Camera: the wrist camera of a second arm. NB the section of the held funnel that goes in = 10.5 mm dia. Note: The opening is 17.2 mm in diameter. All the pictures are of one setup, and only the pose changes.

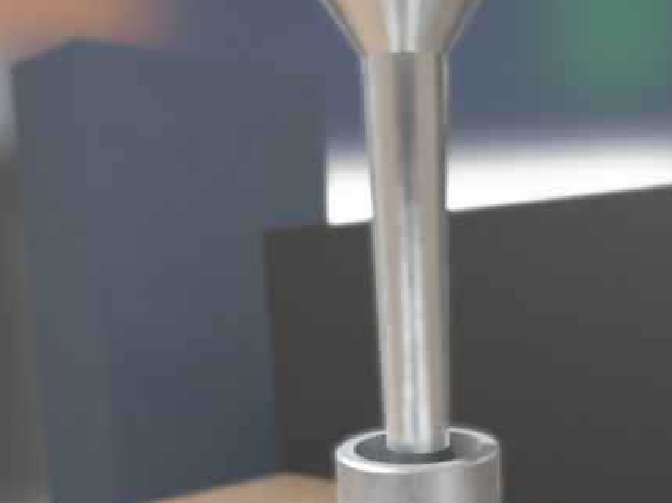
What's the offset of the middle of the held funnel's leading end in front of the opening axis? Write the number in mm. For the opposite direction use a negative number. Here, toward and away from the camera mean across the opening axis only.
0.0
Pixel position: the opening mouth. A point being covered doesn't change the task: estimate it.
[418, 446]
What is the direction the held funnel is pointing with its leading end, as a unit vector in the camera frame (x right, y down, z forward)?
[0.03, 0.98, 0.20]
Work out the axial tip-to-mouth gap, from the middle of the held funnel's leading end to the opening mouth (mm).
0.1

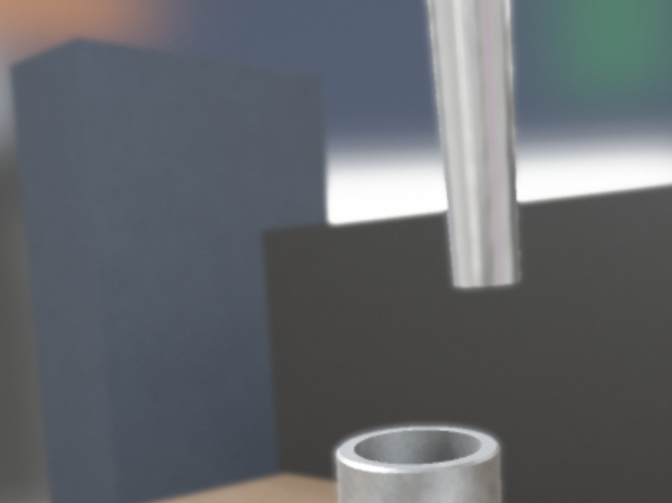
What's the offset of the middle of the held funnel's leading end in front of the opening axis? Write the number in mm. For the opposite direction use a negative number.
4.3
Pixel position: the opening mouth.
[418, 446]
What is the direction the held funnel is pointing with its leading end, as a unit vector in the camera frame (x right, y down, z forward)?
[0.07, 0.98, 0.17]
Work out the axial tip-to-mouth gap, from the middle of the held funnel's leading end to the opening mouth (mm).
21.9

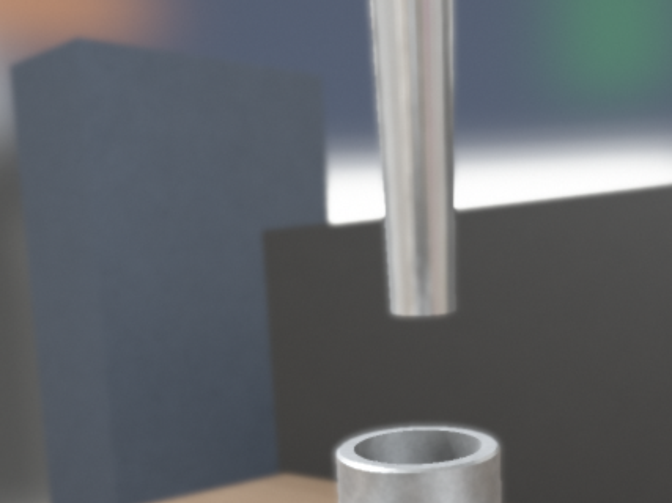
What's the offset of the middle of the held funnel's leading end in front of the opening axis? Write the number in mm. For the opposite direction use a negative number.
1.4
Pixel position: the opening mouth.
[418, 446]
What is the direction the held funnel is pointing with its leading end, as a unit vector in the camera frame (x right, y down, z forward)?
[0.03, 0.98, 0.20]
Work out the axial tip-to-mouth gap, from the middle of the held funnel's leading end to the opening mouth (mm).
18.3

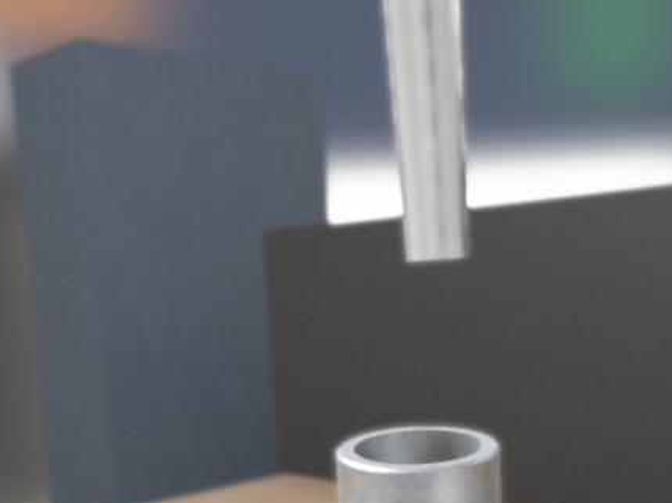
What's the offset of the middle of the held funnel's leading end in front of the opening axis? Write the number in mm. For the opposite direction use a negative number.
-2.8
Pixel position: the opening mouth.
[418, 446]
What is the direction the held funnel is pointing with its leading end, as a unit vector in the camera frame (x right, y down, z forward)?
[0.06, 0.99, 0.11]
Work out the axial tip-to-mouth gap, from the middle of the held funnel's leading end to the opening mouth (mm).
24.5

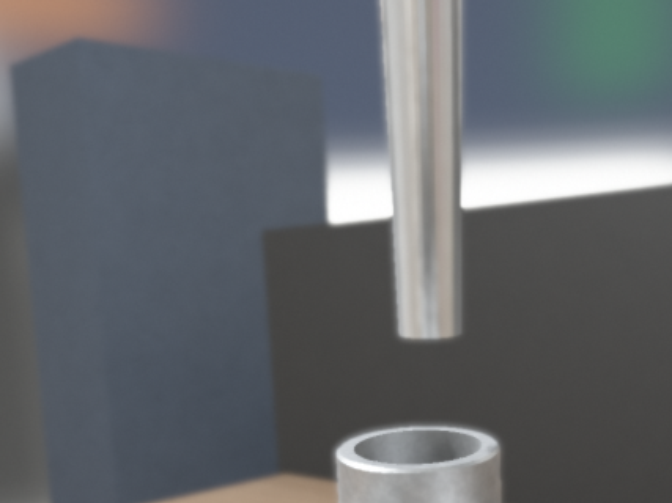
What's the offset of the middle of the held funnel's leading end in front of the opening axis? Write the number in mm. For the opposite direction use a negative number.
-2.0
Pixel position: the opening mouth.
[418, 446]
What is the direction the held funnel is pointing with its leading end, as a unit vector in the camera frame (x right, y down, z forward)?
[0.02, 0.98, 0.20]
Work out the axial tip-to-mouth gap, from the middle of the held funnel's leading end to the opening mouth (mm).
14.8

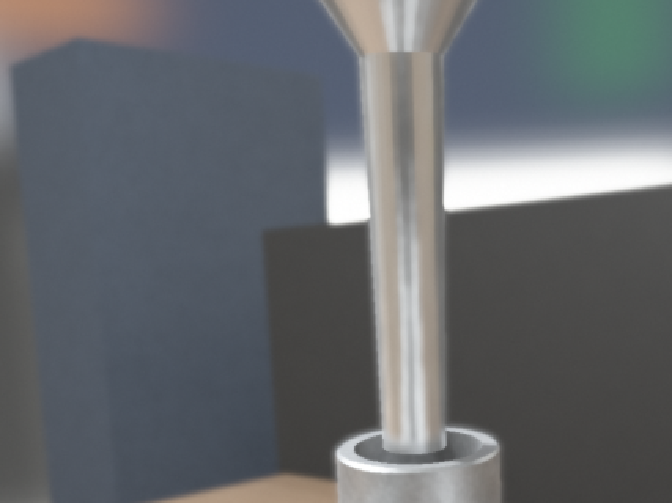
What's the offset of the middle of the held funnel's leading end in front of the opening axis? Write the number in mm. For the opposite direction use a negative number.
0.4
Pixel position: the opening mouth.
[418, 446]
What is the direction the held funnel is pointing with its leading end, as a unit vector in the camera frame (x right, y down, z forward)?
[0.02, 0.98, 0.20]
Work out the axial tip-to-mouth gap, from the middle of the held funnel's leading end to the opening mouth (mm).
0.2

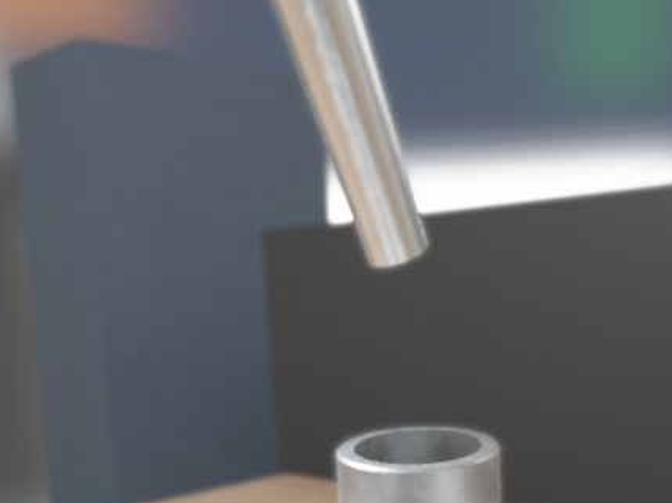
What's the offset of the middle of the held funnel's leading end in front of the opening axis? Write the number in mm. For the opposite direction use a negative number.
-5.6
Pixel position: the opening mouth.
[418, 446]
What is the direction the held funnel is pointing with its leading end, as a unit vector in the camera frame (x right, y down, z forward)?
[0.28, 0.86, 0.43]
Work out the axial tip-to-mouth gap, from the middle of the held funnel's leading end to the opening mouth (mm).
25.2
